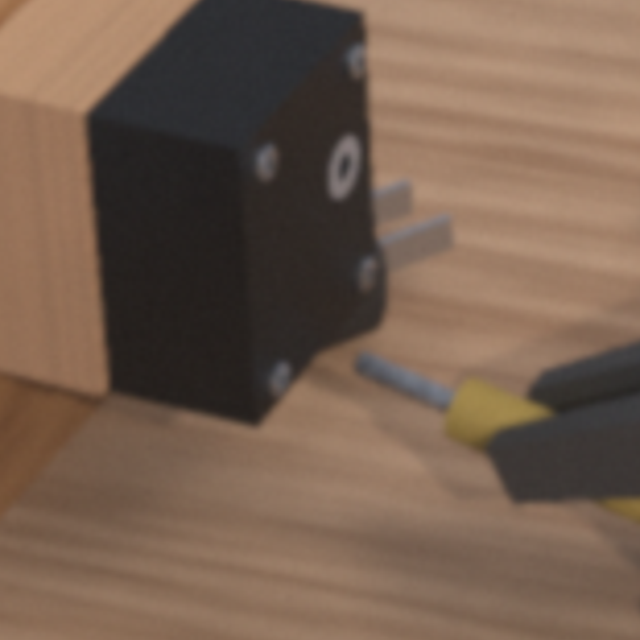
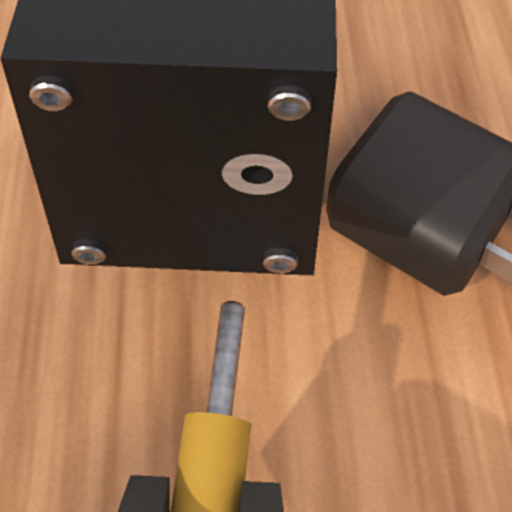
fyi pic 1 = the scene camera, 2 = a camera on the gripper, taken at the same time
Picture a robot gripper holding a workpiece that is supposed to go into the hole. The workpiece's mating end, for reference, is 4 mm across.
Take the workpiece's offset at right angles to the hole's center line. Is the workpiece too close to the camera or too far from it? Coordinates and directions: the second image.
Too far
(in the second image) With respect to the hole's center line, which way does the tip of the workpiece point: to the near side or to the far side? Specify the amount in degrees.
Near side, 10 deg
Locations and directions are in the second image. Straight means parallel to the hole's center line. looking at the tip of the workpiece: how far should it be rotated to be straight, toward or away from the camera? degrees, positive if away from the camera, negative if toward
+10°
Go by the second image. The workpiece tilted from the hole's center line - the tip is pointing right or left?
Right
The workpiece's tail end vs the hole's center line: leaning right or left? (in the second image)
Left
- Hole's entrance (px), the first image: x=344, y=167
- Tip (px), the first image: x=357, y=361
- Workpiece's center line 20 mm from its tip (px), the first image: x=471, y=412
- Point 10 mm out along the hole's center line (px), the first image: x=405, y=181
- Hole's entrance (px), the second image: x=257, y=174
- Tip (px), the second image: x=233, y=303
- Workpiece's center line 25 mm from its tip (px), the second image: x=211, y=470
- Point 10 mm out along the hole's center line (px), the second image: x=253, y=239
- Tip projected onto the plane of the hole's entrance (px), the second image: x=234, y=290
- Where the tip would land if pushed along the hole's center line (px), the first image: x=343, y=358
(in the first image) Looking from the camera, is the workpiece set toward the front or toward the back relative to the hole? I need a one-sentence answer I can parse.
It is set toward the back.
